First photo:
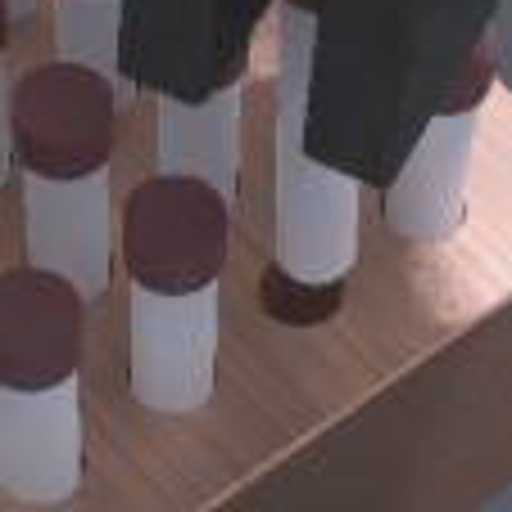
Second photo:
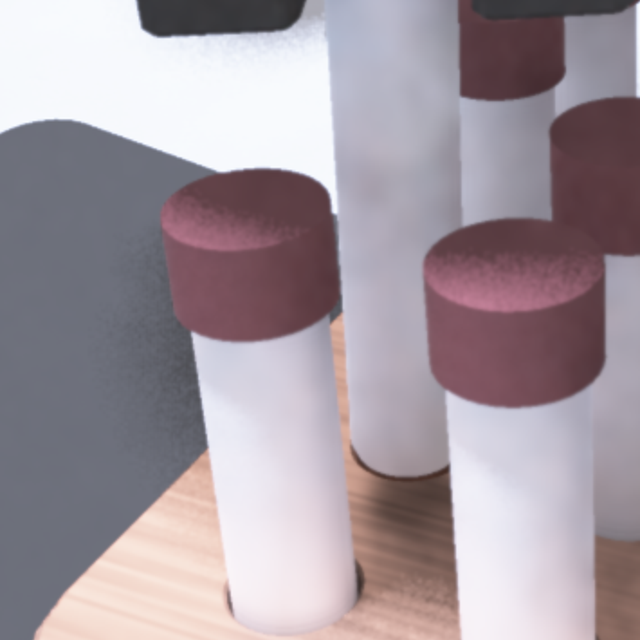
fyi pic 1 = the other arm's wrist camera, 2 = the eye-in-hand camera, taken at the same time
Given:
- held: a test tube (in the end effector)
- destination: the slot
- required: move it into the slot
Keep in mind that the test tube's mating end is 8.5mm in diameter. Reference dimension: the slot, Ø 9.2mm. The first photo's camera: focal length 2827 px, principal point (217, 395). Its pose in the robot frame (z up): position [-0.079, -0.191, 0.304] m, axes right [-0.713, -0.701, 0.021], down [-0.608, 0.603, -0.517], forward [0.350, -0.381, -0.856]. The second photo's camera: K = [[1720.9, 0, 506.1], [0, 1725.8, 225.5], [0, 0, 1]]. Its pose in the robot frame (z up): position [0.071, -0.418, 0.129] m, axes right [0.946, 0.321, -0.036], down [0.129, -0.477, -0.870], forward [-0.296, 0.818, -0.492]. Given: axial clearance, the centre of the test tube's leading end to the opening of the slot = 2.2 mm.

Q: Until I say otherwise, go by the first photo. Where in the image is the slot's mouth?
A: (300, 289)
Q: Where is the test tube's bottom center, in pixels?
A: (315, 254)
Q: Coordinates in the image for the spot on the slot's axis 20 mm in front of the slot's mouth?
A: (309, 181)
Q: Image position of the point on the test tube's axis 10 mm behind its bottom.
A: (317, 200)
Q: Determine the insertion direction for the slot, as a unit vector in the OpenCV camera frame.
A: [-0.02, 0.52, 0.86]
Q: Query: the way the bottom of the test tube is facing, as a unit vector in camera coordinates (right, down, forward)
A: [0.01, 0.53, 0.85]
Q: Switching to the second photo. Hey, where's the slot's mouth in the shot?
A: (413, 441)
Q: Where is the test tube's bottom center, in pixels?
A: (409, 444)
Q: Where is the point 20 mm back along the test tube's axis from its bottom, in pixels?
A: (399, 207)
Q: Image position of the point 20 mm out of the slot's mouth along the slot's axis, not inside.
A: (395, 212)
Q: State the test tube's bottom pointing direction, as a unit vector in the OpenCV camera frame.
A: [0.00, 0.87, 0.49]
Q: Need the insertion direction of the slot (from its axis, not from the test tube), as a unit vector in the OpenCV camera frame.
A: [0.04, 0.87, 0.49]
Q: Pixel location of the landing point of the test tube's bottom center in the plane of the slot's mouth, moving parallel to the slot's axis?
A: (411, 468)
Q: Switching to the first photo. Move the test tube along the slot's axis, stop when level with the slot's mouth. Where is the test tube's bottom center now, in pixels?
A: (314, 266)
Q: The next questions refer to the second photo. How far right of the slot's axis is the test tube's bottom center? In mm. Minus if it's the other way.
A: -0.3
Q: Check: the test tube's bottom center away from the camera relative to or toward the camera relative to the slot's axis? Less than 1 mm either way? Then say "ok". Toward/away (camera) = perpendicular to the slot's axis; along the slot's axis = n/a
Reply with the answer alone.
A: Toward
